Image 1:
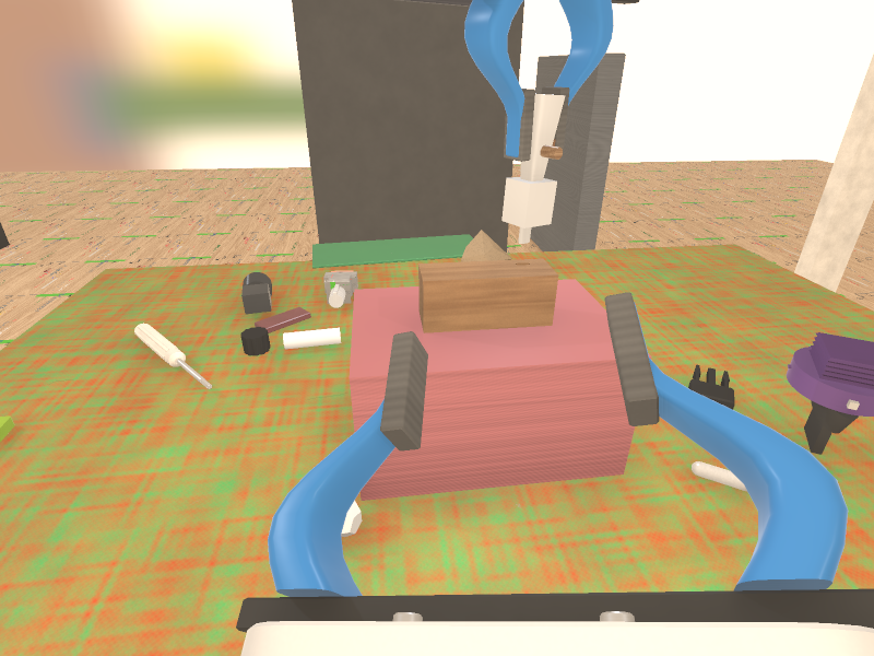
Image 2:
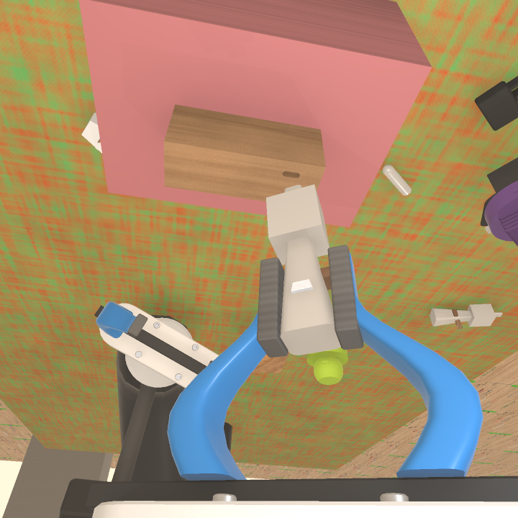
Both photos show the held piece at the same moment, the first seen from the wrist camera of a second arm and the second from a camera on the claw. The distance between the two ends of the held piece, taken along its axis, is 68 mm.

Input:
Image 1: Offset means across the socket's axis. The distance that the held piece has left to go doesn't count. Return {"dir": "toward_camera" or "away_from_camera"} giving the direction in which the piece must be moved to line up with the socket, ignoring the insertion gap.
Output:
{"dir": "toward_camera"}
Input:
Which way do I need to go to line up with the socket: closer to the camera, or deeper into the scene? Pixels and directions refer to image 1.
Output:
Closer to the camera.
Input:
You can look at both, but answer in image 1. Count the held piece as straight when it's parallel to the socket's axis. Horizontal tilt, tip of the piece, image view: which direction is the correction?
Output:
Right
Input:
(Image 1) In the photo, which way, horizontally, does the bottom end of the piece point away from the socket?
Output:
Left
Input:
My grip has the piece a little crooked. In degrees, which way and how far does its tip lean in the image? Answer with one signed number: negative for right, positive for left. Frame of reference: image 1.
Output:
2.2°
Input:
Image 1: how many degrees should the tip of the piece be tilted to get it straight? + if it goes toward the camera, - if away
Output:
-2.2°
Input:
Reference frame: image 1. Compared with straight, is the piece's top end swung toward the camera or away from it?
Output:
The top end is swung away from the camera.
